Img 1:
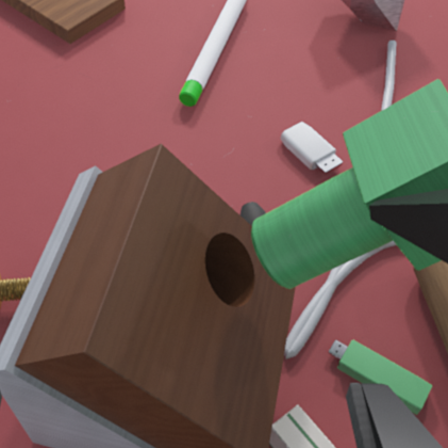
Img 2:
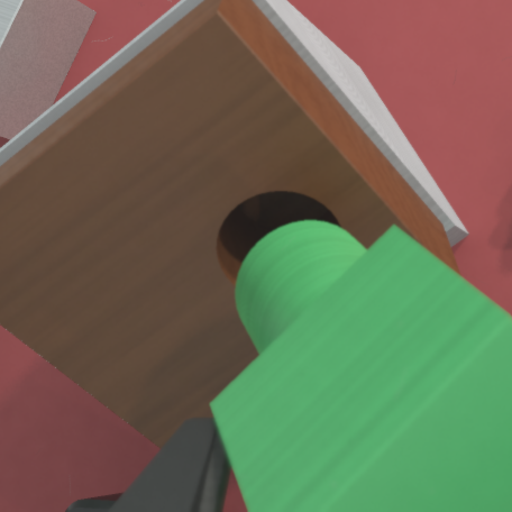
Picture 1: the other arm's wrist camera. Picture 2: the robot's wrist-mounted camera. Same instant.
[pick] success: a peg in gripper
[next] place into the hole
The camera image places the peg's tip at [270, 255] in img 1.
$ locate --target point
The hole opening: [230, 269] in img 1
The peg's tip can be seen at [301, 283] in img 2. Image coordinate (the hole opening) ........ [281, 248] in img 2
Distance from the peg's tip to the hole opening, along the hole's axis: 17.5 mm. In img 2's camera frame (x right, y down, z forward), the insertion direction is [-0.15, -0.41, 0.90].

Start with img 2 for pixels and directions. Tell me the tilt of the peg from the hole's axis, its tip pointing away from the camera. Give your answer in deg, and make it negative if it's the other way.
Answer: 9.3

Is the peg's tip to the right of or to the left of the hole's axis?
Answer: Right

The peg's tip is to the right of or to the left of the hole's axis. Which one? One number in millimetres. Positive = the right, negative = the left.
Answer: 5

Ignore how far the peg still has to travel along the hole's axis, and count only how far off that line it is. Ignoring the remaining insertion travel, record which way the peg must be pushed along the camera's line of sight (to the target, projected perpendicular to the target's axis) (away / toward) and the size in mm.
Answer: Away, 1 mm

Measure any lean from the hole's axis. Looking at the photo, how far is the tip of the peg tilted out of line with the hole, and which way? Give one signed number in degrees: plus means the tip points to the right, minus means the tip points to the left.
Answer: -15.7°

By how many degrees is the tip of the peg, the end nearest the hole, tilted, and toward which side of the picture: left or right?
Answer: 15.7° to the left
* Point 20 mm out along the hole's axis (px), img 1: [269, 258]
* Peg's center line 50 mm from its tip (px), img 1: [385, 197]
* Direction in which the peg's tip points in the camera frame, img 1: [-0.78, 0.46, 0.42]
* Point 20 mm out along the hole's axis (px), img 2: [279, 291]
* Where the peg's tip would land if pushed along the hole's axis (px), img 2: [301, 246]
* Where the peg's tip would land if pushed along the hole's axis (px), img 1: [236, 264]

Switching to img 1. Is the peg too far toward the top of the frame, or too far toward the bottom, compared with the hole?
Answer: Too far toward the top
